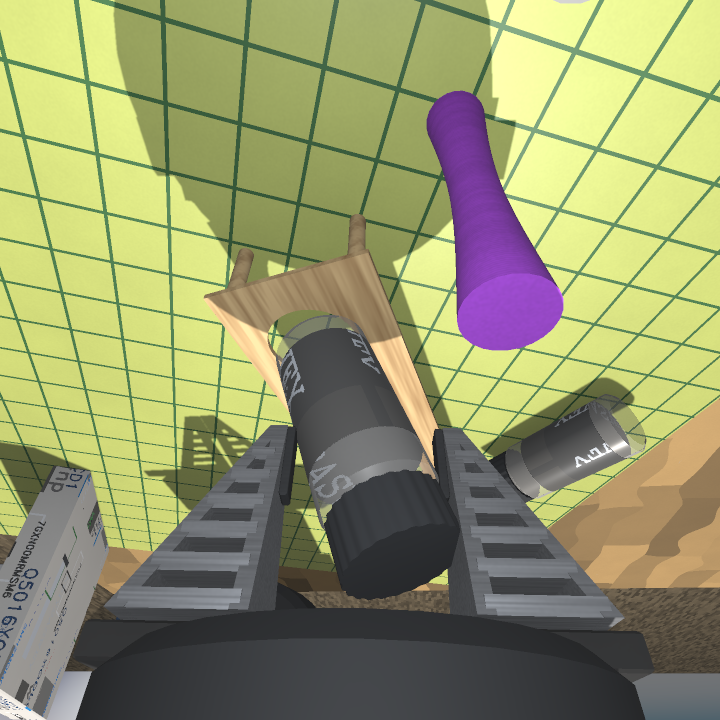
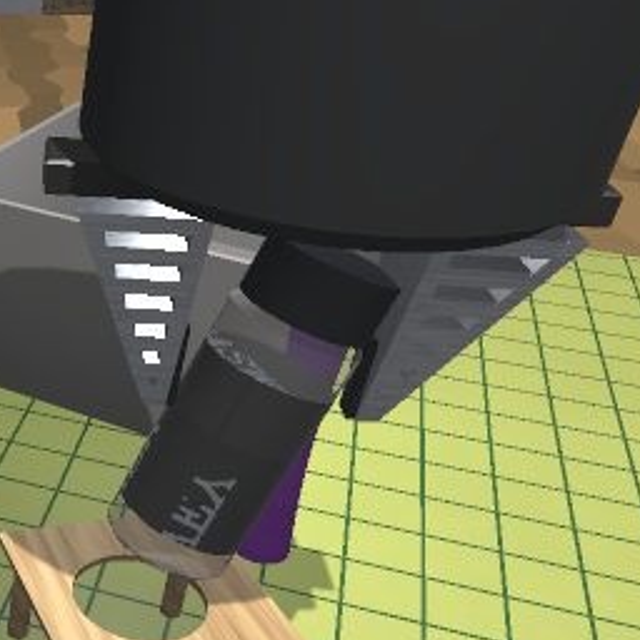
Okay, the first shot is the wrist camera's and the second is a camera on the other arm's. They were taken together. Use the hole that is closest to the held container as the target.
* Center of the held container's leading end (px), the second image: (161, 545)
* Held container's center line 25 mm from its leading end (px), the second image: (220, 447)
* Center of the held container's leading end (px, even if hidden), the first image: (320, 349)
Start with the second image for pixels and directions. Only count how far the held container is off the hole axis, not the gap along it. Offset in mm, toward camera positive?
-7.2 mm
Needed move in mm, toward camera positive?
7.2 mm
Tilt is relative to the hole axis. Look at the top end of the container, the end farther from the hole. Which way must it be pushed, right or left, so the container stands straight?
Left
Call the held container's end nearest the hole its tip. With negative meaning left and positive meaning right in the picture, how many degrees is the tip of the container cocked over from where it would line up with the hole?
-16°
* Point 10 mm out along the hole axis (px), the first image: (309, 367)
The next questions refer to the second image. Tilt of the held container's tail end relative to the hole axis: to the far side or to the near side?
Far side
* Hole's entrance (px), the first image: (312, 343)
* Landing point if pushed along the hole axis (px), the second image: (153, 578)
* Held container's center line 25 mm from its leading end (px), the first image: (344, 409)
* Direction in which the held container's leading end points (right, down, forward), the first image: [-0.29, -0.62, 0.73]
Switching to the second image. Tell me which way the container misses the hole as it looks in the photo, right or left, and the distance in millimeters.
Right, 2.1 millimeters
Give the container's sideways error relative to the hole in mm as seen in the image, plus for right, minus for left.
+2.1 mm
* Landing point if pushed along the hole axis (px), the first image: (322, 328)
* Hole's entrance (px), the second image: (139, 596)
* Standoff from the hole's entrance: 8.8 mm
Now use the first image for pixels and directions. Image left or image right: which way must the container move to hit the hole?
Image left
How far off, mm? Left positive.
-2.6 mm
